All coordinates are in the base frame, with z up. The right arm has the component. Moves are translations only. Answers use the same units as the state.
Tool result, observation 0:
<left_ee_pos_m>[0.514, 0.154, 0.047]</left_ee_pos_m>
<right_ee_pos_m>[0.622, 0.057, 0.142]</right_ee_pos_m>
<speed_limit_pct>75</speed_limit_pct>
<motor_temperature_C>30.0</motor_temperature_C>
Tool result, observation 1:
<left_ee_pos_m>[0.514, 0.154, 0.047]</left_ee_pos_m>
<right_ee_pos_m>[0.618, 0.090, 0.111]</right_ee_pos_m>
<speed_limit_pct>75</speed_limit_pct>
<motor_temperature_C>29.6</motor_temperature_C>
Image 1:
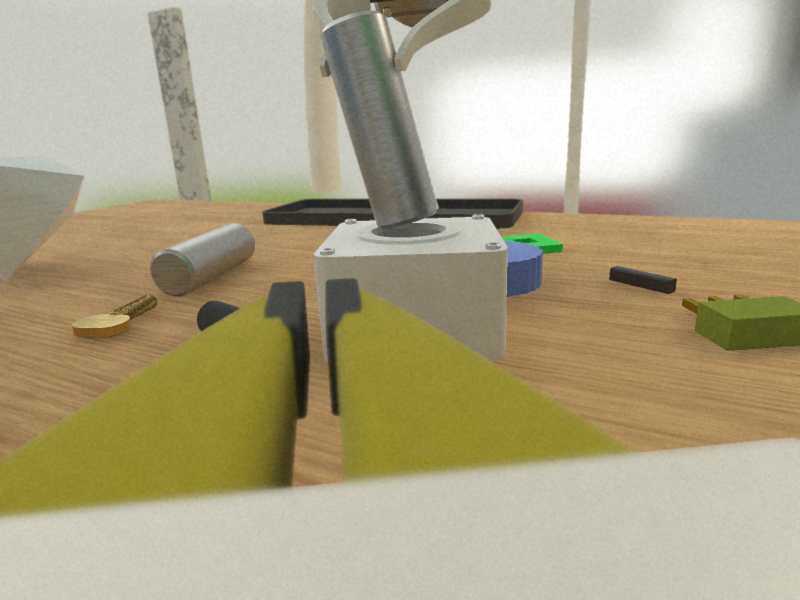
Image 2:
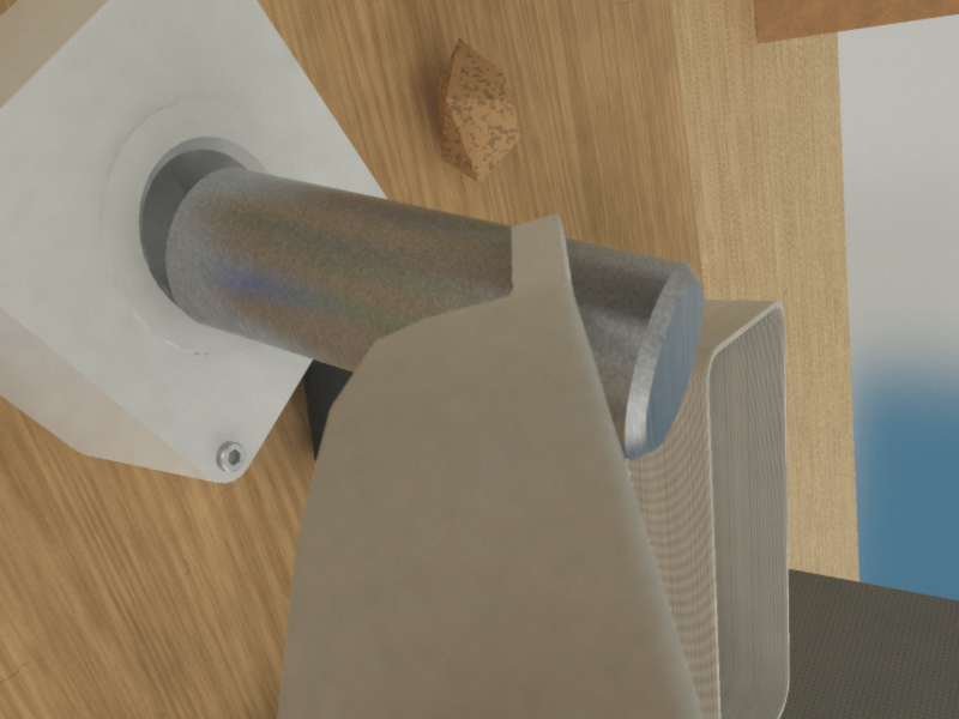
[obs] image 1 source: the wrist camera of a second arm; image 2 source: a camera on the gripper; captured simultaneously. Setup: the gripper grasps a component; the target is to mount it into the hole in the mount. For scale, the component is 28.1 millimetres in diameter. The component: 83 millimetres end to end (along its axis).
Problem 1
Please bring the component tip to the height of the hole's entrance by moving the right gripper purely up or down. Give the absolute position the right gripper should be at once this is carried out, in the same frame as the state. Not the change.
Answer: [0.618, 0.090, 0.108]
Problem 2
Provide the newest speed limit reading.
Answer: 75%
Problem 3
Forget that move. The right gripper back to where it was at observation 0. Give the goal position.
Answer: [0.622, 0.057, 0.142]
